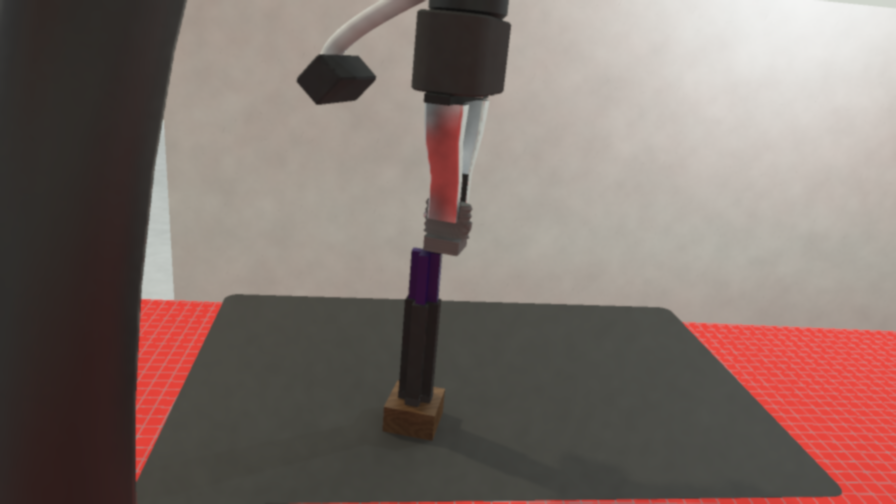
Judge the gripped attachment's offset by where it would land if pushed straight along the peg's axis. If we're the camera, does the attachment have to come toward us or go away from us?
toward us
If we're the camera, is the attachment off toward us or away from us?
away from us
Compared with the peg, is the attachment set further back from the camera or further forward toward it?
Further back
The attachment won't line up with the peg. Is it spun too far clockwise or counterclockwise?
It's spun 5.5° too far clockwise.
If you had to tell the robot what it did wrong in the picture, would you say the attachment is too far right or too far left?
I'd say it's too far right.
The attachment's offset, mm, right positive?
13 mm
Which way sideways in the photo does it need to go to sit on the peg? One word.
left
